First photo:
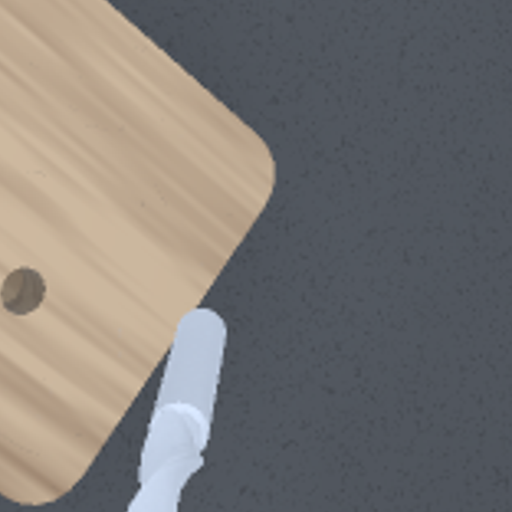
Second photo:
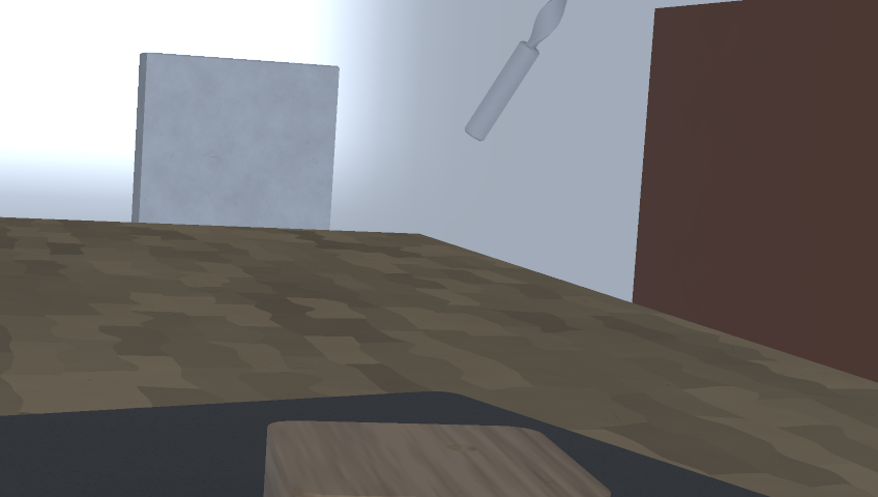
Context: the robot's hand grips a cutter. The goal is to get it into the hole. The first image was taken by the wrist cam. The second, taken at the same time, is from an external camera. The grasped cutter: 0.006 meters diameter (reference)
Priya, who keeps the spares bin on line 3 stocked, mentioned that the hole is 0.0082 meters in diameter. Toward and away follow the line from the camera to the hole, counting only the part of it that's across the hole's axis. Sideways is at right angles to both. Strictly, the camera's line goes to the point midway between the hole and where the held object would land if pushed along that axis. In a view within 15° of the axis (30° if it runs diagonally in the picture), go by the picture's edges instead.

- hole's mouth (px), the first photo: (23, 291)
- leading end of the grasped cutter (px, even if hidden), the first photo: (201, 331)
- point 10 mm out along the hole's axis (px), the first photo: (38, 298)
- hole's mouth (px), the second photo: (461, 447)
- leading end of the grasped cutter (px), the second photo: (472, 136)
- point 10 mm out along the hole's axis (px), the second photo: (464, 411)
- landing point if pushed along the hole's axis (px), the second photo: (451, 450)
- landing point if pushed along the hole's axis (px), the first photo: (20, 262)
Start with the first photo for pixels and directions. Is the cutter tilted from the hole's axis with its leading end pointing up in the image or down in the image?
up
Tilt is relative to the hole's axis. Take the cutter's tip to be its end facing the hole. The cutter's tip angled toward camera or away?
away
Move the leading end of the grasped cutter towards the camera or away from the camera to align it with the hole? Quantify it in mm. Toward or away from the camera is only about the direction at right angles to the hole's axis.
away, 2.8 mm
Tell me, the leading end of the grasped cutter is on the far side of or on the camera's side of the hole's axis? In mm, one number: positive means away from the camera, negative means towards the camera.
-2.8
